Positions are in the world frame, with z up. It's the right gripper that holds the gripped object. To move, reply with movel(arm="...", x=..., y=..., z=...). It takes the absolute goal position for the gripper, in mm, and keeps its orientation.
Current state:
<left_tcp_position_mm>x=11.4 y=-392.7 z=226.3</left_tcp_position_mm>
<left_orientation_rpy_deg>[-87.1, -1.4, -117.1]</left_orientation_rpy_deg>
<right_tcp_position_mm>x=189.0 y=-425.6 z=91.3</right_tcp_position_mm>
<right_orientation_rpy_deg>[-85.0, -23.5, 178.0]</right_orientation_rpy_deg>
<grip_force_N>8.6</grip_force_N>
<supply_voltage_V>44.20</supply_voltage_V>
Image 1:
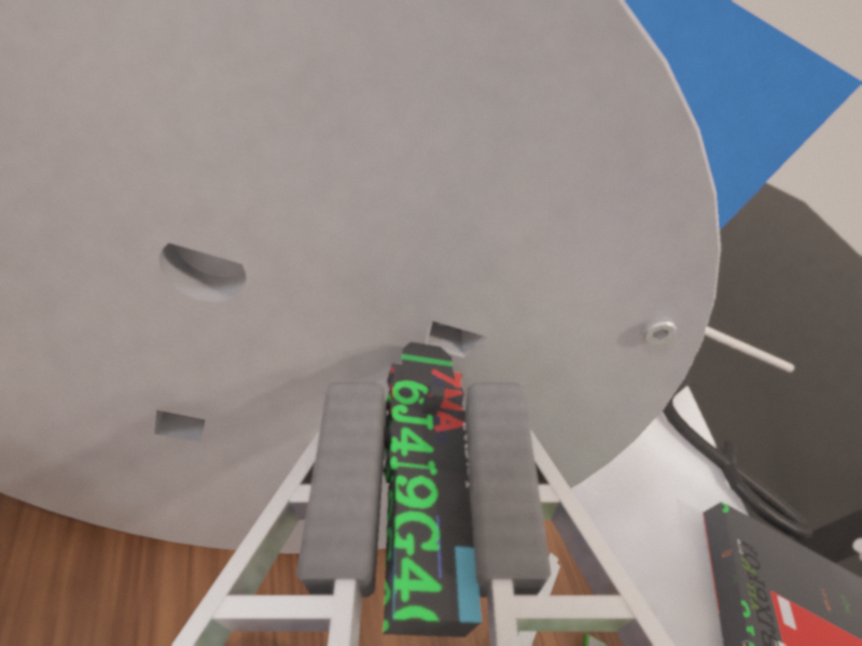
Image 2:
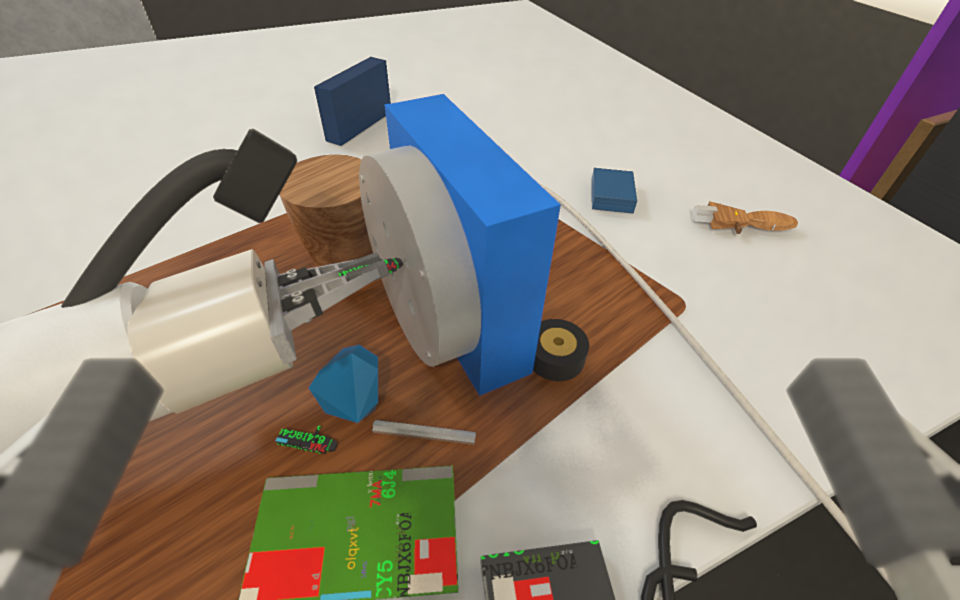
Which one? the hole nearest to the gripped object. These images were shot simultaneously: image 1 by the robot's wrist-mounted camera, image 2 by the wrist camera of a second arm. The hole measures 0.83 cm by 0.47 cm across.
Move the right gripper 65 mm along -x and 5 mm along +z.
movel(arm="right", x=124.0, y=-425.6, z=96.3)
